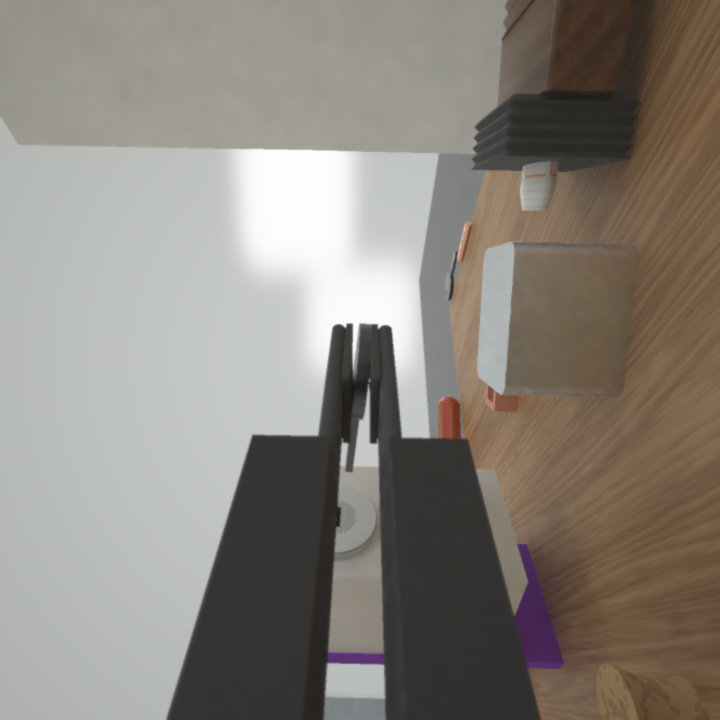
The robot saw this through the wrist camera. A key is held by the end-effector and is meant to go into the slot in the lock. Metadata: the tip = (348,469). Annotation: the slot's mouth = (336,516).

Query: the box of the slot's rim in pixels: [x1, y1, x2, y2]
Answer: [331, 506, 341, 526]
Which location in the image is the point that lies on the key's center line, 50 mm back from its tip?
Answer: (365,334)
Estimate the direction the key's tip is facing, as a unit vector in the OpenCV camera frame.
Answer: [-0.10, 0.84, 0.54]
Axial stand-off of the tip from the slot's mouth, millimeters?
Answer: 24.1 mm
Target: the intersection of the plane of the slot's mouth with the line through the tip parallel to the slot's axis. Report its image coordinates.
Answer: (348,517)
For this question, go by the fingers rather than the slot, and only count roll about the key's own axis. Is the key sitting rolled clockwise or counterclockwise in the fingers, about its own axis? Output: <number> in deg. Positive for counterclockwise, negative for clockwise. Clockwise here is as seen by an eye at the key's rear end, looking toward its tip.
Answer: 0
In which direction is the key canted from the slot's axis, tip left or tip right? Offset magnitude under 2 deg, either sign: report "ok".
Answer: left
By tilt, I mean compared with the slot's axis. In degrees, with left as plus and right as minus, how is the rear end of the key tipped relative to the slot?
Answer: -5°
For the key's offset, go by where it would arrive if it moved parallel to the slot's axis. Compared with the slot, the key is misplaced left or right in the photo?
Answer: Right
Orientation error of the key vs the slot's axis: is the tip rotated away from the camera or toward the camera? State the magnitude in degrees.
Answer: toward, 1 deg
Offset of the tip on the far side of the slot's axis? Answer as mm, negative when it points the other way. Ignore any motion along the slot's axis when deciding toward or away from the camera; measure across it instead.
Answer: -0.3
